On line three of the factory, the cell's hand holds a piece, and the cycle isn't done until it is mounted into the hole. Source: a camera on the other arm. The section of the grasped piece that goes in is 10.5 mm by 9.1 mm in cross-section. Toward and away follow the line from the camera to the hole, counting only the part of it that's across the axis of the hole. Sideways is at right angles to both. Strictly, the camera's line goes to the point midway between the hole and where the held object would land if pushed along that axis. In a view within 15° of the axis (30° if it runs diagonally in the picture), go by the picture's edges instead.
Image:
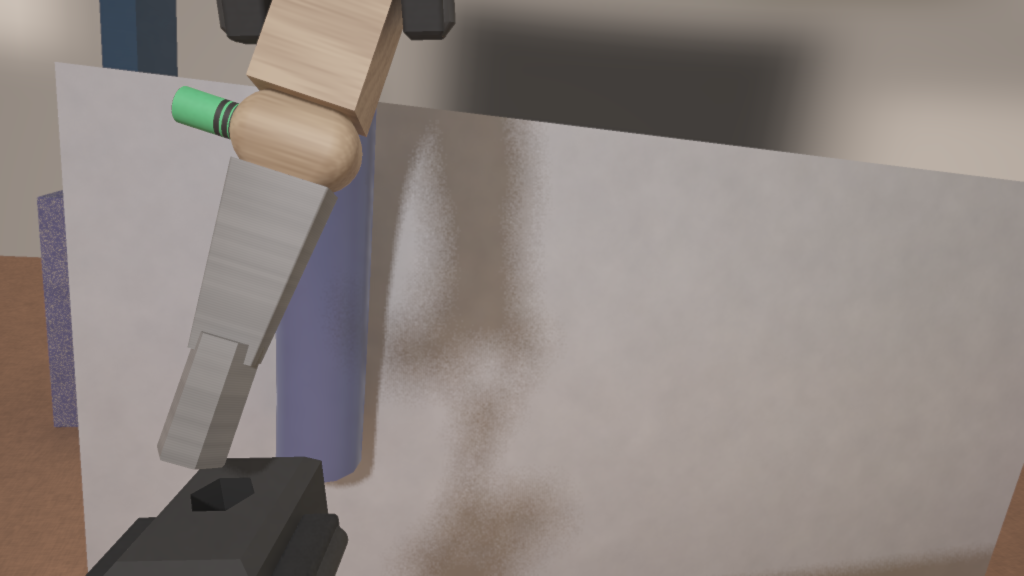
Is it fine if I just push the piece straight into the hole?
Not yet. Tilt the piece's back end 26° left and 8° toward the camera, pivoting on its leading end. Roll it 3° clockwise, as seen from its back end. Shift the piece 3.6 mm right and 5.3 mm away from the camera. Then slide it straight in.
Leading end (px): (189, 458)
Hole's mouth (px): (222, 493)
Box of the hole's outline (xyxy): [190, 477, 254, 511]
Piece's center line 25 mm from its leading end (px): (243, 303)
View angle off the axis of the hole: 60°
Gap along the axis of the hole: 10.6 mm
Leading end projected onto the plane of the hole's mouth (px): (201, 517)
